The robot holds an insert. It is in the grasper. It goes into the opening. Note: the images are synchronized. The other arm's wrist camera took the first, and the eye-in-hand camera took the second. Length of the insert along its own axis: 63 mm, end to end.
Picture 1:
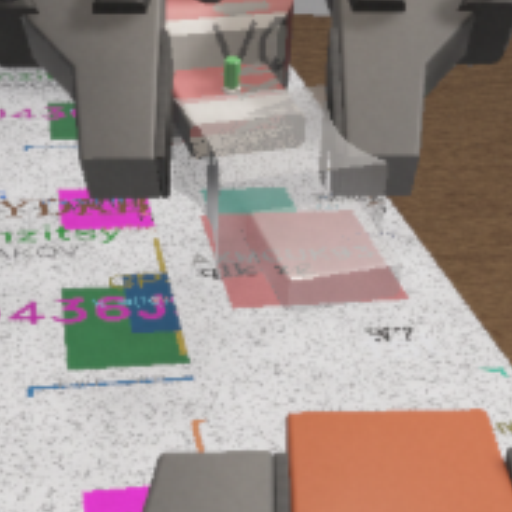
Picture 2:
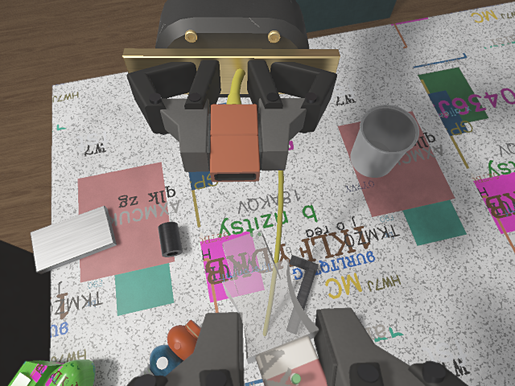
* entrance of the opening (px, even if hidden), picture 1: (386, 453)
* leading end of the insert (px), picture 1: (345, 288)
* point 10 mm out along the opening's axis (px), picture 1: (375, 393)
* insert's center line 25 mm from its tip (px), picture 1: (272, 173)
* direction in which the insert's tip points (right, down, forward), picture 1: [0.32, 0.36, -0.87]
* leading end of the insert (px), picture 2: (242, 238)
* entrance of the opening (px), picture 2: (235, 177)
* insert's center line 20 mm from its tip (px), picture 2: (263, 296)
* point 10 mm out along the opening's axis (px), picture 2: (235, 202)
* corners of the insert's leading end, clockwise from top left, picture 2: (222, 242), (260, 229), (260, 235), (223, 247)
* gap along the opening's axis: 24 mm
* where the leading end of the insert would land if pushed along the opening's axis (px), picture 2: (240, 172)
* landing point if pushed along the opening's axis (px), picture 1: (365, 411)
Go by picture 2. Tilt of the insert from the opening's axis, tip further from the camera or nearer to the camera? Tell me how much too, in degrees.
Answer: 10° further
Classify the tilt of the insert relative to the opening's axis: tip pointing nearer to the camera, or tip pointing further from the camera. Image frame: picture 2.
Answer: further
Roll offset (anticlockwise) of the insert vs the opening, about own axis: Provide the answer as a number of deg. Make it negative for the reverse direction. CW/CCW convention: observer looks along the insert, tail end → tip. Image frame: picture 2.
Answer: 2
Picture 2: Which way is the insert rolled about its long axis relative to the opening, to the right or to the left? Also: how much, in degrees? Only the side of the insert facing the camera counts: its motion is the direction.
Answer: 2° left
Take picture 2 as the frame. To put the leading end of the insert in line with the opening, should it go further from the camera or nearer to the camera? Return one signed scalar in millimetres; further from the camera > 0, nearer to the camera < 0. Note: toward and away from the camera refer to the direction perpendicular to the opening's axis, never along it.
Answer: 4
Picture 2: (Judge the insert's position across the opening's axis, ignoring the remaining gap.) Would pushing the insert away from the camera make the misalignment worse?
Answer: No
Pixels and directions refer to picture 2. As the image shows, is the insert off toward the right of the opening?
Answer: Yes
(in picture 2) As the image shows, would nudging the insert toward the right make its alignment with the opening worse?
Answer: Yes
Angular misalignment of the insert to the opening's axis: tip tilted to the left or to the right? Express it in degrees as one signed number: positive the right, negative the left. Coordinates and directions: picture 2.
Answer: -17
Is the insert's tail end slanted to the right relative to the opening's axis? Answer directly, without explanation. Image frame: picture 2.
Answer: yes
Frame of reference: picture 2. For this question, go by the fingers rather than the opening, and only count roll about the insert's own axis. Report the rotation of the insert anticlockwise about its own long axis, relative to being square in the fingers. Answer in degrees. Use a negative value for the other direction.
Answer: 3
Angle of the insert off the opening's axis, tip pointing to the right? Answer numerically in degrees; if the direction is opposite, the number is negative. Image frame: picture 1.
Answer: 15
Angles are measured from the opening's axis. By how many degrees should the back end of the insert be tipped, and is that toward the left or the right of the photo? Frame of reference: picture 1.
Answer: 15°, toward the right.
